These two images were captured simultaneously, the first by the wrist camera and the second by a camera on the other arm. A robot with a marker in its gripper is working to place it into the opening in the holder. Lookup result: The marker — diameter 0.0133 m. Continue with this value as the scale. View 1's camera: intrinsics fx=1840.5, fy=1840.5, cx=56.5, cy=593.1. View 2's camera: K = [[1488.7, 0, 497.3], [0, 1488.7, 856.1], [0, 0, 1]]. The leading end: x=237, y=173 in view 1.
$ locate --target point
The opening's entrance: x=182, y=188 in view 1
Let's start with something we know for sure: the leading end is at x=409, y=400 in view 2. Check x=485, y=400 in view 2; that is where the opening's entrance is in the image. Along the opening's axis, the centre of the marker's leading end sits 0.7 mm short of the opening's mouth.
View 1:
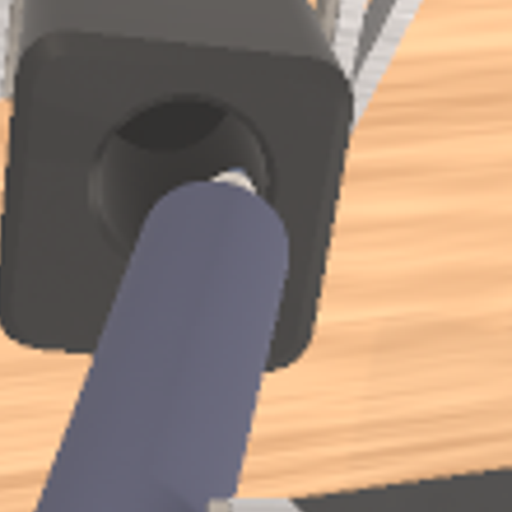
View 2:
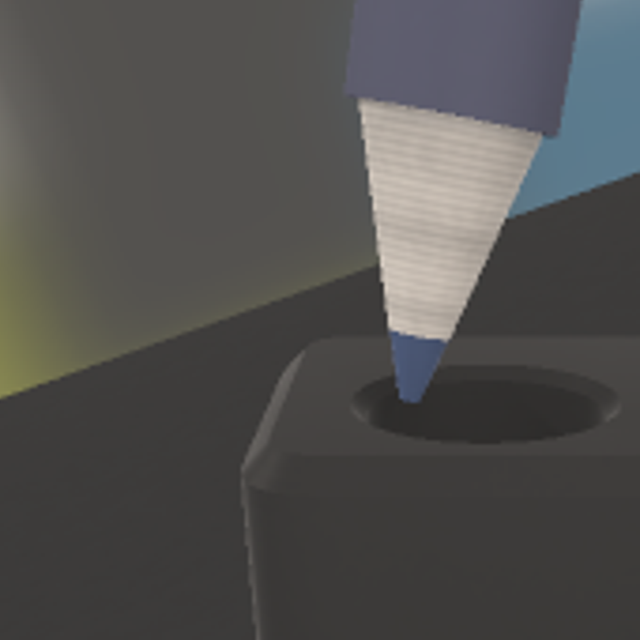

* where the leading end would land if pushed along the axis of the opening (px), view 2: x=409, y=410
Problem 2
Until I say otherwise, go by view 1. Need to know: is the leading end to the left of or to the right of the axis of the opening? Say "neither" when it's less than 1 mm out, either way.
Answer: right
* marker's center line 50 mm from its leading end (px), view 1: x=155, y=446
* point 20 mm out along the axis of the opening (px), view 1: x=193, y=257
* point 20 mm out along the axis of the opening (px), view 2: x=484, y=66
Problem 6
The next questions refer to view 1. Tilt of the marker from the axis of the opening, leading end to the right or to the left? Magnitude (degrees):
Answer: right, 12 degrees
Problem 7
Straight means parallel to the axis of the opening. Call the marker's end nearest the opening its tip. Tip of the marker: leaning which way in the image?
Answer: Right
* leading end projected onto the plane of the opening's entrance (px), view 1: x=237, y=171
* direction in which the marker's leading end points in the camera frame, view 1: [0.20, -0.58, 0.79]
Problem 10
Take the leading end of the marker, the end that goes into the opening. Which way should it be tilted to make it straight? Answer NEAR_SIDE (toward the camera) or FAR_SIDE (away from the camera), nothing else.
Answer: FAR_SIDE
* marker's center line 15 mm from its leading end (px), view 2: x=446, y=151
